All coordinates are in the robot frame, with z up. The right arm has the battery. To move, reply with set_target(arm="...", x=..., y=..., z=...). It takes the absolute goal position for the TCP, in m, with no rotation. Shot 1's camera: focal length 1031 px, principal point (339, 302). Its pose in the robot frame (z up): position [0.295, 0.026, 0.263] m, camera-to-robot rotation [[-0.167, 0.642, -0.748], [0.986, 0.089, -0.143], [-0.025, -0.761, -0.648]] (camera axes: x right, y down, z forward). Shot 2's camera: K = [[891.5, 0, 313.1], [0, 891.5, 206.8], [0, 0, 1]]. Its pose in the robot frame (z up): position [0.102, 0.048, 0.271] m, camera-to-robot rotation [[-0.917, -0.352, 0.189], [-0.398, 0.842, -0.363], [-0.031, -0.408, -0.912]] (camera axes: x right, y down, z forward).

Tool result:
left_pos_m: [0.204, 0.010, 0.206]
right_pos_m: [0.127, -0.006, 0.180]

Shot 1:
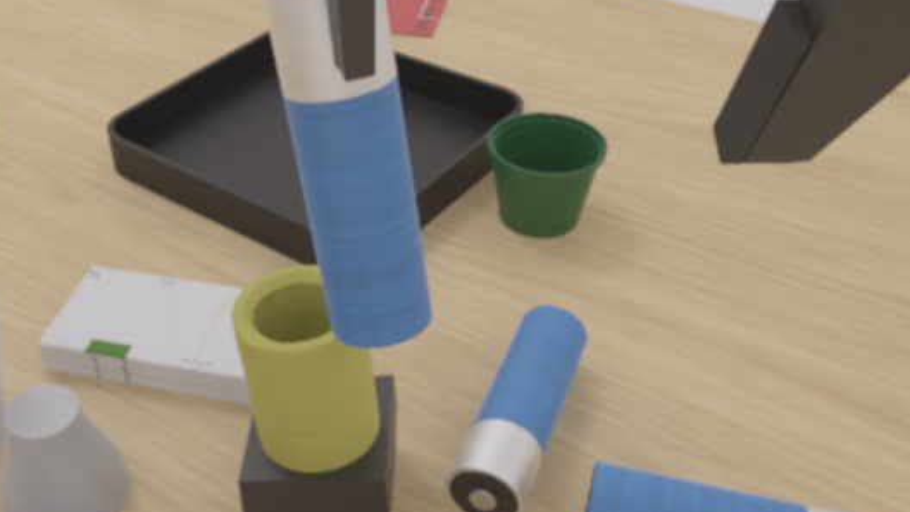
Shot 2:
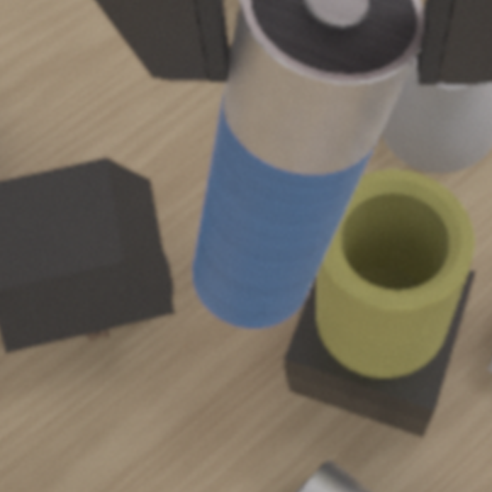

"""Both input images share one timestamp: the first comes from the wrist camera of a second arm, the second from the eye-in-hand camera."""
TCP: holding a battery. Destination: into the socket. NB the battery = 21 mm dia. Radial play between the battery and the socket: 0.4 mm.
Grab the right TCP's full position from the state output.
[0.127, -0.006, 0.180]

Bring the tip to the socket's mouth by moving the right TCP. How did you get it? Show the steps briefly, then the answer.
Now at [0.127, -0.006, 0.180]
Move by [-0.019, -0.023, -0.015]
x: 0.127 - 0.019 = 0.108
y: -0.006 - 0.023 = -0.029
z: 0.180 - 0.015 = 0.165
Final answer: set_target(arm="right", x=0.108, y=-0.029, z=0.165)

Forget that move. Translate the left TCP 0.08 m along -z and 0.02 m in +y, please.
set_target(arm="left", x=0.204, y=0.030, z=0.126)
